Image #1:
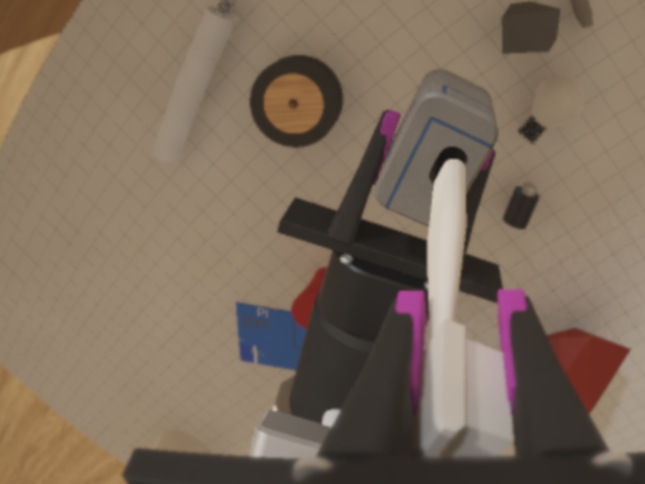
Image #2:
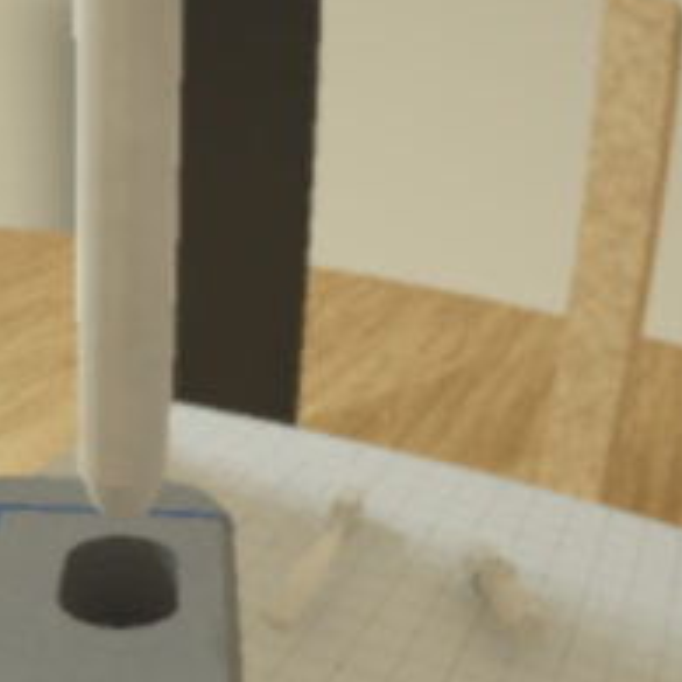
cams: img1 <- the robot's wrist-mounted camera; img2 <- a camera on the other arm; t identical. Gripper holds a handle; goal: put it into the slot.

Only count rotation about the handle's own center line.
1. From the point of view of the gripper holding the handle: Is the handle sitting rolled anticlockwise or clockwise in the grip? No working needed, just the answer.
clockwise
